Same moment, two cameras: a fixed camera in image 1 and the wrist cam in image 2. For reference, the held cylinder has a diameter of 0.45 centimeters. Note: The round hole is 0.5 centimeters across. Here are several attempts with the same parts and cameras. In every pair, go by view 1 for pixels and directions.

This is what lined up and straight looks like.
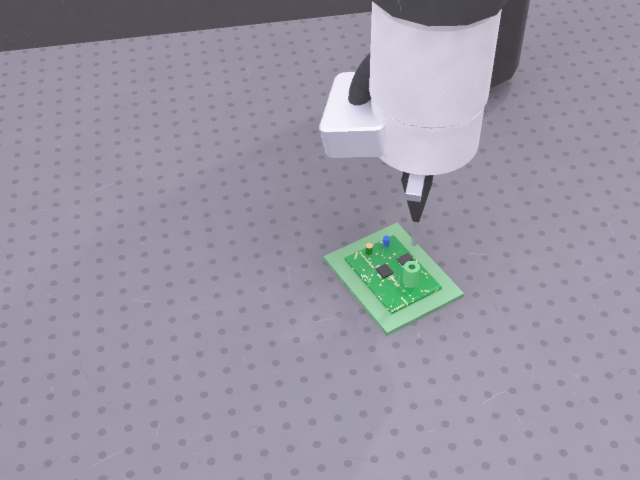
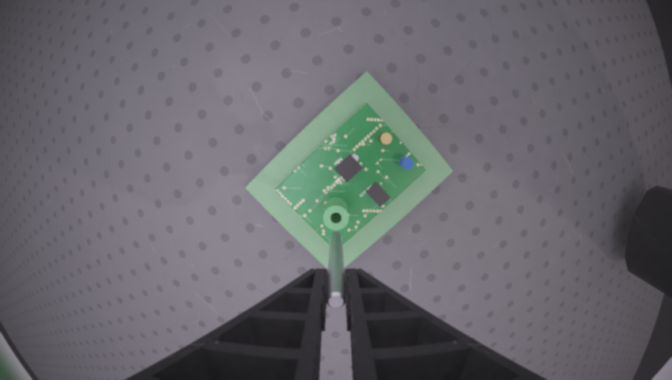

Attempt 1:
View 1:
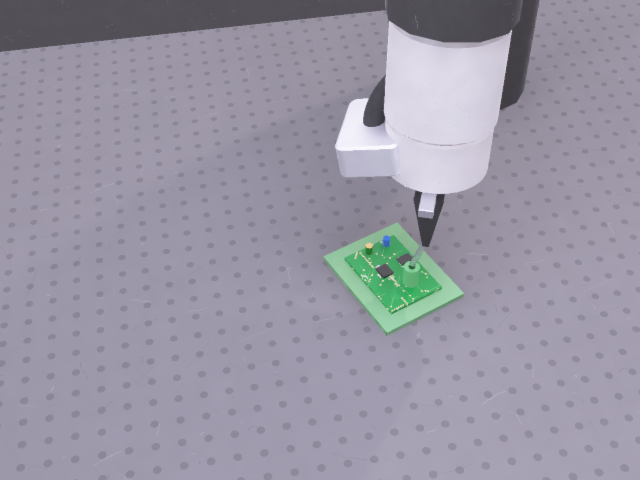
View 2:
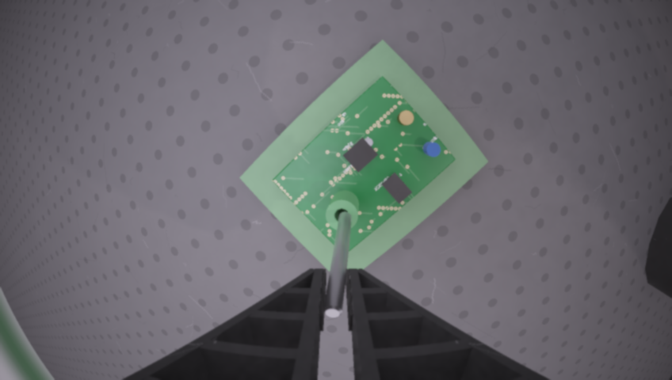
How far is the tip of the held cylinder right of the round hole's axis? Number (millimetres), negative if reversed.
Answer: 0.1
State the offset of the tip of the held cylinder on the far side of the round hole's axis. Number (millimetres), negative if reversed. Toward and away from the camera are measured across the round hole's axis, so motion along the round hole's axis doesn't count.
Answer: 1.4
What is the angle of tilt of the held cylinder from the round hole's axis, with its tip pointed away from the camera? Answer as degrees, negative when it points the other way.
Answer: 1
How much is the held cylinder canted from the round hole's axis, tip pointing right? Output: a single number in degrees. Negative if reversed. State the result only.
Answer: -16
